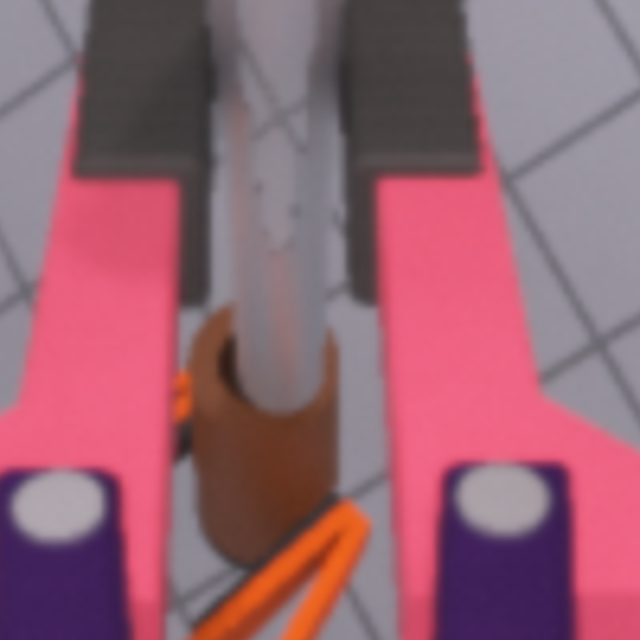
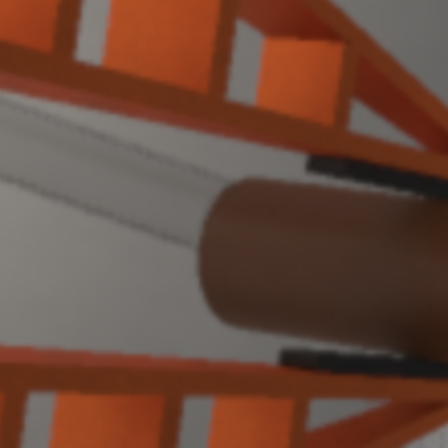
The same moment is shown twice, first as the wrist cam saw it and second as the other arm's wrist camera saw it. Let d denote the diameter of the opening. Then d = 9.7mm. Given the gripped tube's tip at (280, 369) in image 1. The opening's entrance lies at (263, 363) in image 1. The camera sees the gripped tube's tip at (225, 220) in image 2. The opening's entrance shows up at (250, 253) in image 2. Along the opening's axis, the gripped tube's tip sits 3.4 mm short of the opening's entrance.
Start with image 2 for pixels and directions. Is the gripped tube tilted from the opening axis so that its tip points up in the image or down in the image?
Down
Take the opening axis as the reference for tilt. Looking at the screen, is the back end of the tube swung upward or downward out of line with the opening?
upward
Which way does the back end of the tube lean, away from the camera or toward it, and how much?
Toward the camera, 11 degrees.
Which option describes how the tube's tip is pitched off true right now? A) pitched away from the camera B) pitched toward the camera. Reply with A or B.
A
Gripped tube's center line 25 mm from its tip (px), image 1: (280, 312)
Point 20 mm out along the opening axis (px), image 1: (261, 264)
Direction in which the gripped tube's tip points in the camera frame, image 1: [-0.01, 0.46, 0.89]
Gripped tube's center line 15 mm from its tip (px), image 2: (103, 175)
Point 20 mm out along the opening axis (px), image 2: (102, 232)
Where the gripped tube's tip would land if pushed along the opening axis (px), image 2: (251, 223)
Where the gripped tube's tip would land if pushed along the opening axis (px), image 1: (281, 385)
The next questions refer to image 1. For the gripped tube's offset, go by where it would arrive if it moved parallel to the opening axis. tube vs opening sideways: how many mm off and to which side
1.8 mm, right
